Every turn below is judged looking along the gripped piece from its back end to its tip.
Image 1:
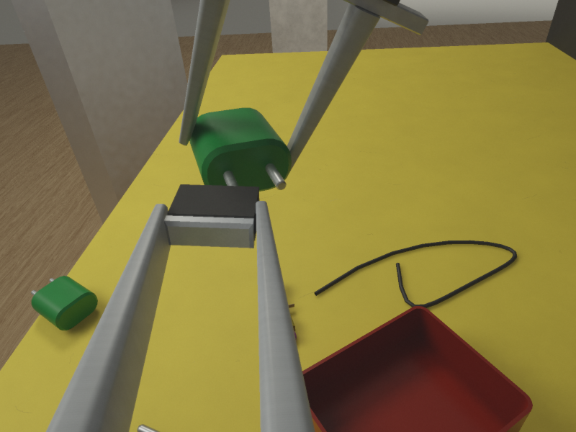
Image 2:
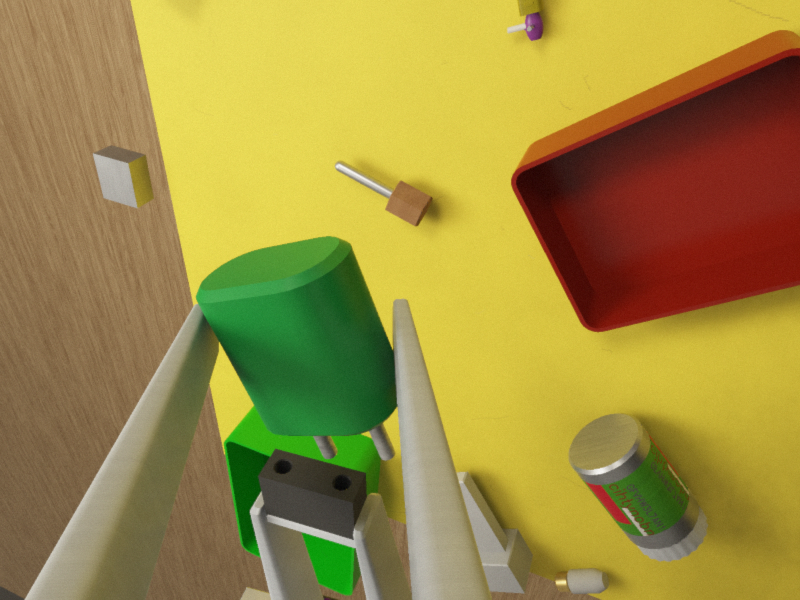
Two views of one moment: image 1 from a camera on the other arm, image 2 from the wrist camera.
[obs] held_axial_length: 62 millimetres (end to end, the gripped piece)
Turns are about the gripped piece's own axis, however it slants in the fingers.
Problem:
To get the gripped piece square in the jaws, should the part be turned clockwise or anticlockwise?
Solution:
anticlockwise

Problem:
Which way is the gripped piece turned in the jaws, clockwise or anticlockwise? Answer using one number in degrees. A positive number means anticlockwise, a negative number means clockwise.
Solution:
-24
